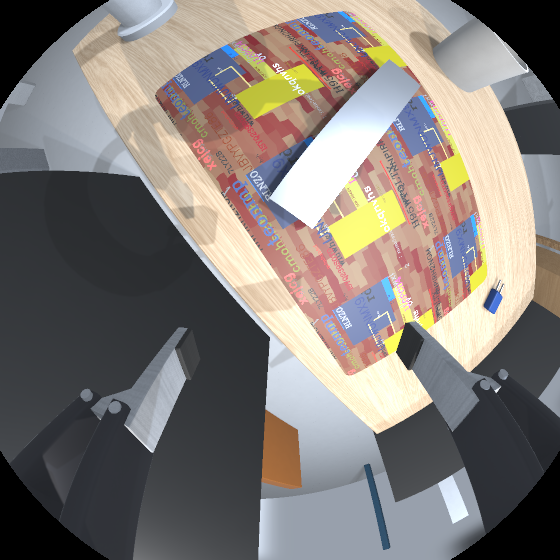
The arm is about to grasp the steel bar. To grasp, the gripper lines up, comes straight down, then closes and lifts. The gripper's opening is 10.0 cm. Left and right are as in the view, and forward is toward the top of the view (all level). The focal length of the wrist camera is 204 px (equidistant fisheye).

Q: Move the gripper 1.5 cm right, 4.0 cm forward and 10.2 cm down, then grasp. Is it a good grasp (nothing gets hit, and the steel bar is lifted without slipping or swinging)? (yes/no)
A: no

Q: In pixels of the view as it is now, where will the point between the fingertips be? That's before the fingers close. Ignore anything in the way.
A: (308, 230)

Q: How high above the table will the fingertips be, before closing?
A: 0.8 cm
